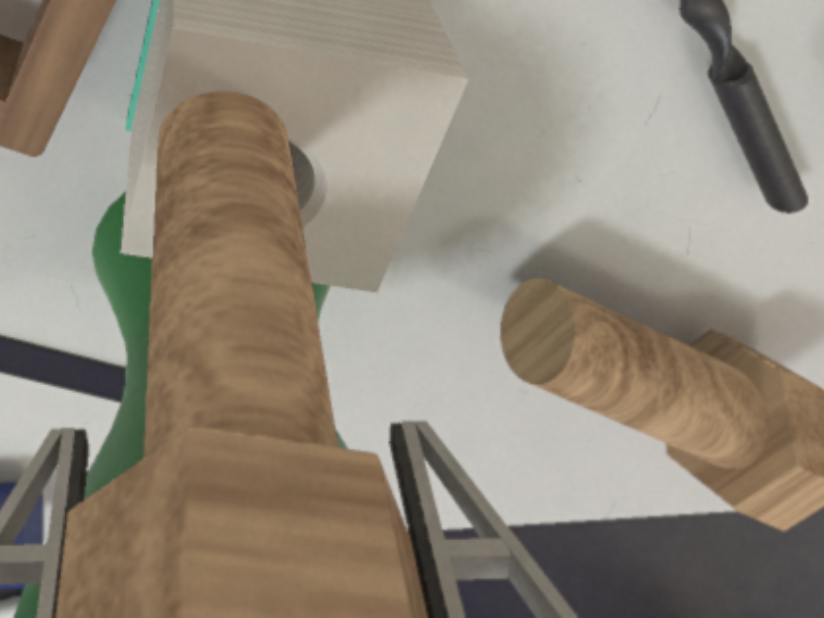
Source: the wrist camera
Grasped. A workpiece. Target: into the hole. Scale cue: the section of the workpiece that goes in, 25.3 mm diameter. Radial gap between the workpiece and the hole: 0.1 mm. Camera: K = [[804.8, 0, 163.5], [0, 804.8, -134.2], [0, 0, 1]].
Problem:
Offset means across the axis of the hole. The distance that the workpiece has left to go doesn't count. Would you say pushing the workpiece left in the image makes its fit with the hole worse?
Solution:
Yes
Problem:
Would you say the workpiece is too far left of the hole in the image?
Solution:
Yes
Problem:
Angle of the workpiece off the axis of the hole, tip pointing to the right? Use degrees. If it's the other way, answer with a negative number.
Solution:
0.0
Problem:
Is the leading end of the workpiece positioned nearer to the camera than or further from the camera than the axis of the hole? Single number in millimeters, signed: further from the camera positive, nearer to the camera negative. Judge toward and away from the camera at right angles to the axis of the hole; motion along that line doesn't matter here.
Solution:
-12.7
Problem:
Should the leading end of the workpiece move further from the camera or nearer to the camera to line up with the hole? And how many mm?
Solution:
12.7 mm further
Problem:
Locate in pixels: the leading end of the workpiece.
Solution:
(222, 143)
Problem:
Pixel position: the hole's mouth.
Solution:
(252, 189)
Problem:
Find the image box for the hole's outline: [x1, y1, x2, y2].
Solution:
[189, 141, 315, 235]
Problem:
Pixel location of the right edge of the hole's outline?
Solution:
(316, 186)
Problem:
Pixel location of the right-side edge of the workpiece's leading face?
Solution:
(287, 139)
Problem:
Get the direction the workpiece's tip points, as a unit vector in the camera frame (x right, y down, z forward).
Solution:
[0.02, -0.40, 0.92]
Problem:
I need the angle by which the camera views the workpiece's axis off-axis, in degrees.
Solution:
42.7
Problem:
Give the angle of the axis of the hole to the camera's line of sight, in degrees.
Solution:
46.0
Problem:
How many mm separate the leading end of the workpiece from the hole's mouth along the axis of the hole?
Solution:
0.2 mm
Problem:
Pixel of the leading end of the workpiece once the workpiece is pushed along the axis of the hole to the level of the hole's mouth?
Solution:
(222, 142)
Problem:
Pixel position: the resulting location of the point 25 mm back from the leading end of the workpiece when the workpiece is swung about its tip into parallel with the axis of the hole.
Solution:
(229, 252)
